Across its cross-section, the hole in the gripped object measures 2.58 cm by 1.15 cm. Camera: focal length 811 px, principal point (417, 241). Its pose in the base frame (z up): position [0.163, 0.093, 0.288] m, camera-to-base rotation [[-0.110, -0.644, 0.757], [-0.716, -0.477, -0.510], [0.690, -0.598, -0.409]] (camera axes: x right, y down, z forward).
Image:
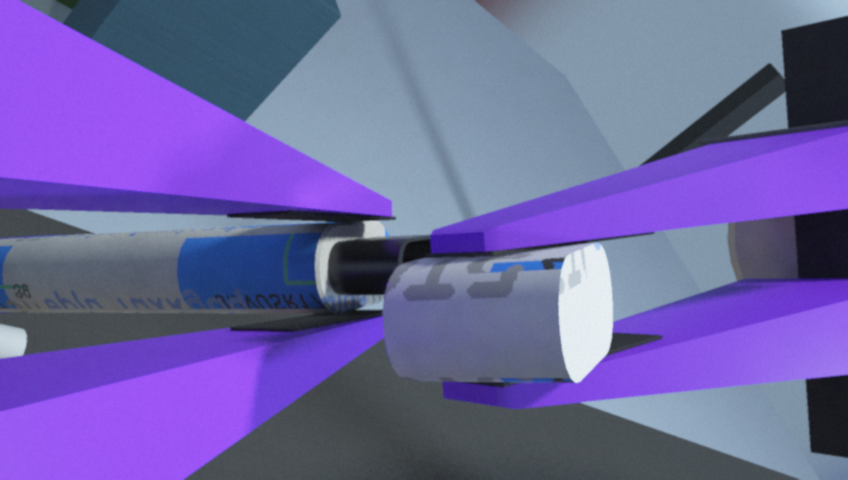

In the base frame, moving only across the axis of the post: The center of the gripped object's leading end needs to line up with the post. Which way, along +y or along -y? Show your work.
Move down in the image ≈ -8.0 mm, along [-0.68, -0.46, -0.57]
Move farther from the camera ≈ 36.6 mm, along [0.61, -0.78, -0.11]
y: -8.0 × -0.46 + 36.6 × -0.78 = -24.9 mm
So: -y
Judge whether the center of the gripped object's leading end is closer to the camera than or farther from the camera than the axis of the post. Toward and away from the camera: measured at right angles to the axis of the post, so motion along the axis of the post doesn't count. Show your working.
Leading end at (430, 312), post at (426, 263)
Gap along the axis ≈ 16.7 mm
Pushed straight on, it lands at (327, 312)
Its miss has a component of 97.9 px closer to the camera
Scale that way ≈ 2.67 px/mm
Offset = 97.9 / 2.67 = 36.7 mm
So: Closer
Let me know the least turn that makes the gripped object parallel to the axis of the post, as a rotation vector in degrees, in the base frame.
[1, -1, 0]
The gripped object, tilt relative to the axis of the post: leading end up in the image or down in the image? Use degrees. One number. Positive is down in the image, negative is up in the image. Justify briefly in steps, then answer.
Leading end at (430, 312)
20 mm back along its center line: (569, 308)
If it were straight, that would be at (569, 313)
The difference has a component of 4.7 px up in the image
At about 7.66 px/mm, that's 4.7 / 7.66 = 0.6 mm
Its tail end leans asin(0.6 / 20) = 2° that way, so its leading end points down in the image
So: 2
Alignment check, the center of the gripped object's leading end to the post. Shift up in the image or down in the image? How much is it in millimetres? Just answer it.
Up, 8.0 mm
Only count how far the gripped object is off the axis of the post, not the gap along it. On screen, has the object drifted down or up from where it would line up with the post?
Down
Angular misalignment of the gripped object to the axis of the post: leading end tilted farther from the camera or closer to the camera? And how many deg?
0°
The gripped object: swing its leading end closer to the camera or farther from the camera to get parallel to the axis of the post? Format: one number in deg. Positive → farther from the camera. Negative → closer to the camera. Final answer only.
0
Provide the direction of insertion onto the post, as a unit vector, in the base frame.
[0.39, 0.42, -0.82]
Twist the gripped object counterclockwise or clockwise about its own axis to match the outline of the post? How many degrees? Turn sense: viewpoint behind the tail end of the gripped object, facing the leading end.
Clockwise, 1°
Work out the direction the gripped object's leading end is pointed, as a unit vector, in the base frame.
[0.38, 0.41, -0.83]
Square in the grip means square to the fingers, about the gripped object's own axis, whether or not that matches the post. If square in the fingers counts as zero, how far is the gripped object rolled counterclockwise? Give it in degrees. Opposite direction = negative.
1
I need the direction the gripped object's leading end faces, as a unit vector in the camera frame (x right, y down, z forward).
[-0.91, 0.06, 0.42]
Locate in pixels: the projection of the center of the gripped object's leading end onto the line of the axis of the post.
(510, 261)
